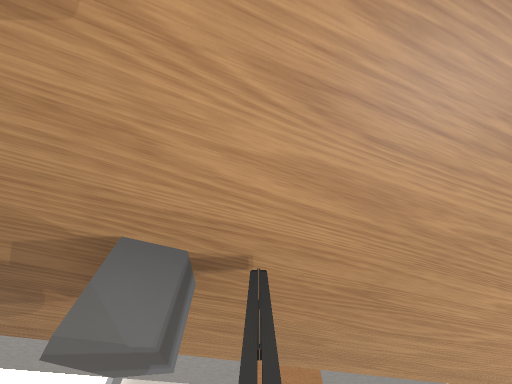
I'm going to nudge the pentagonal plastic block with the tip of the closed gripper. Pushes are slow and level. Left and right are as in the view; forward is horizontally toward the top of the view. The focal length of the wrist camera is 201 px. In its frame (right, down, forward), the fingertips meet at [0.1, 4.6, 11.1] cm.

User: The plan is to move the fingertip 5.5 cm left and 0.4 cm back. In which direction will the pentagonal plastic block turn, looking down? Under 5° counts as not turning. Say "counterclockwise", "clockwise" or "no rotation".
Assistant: no rotation

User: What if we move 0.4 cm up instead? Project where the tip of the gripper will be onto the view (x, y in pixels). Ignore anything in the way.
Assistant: [258, 283]

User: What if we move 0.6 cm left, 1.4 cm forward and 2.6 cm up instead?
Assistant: [244, 314]
